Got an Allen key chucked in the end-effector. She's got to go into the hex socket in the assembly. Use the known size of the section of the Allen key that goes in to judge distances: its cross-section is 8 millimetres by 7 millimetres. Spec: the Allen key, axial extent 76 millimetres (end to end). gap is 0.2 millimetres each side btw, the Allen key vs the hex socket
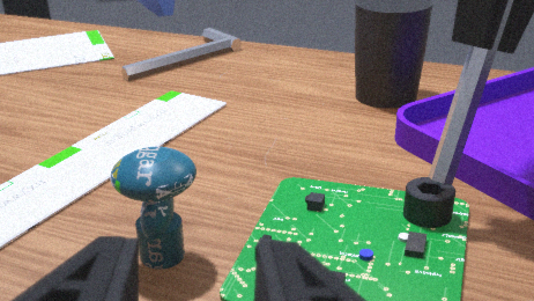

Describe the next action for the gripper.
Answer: Swing the Allen key's top 10 deg to the left and 16 deg toward the viewer, pivoting on its tip. Twist it 12 deg anticlockwise, as seen from its top. Move the Allen key 2.5 mm to the left and 1.9 mm away from the viewer. Then push it straight in.
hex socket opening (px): (430, 187)
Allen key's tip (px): (439, 181)
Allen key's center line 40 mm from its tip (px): (479, 59)
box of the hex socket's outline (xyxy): [418, 182, 443, 193]
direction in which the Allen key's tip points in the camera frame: [-0.20, 0.92, 0.32]
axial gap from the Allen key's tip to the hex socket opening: 3.8 mm
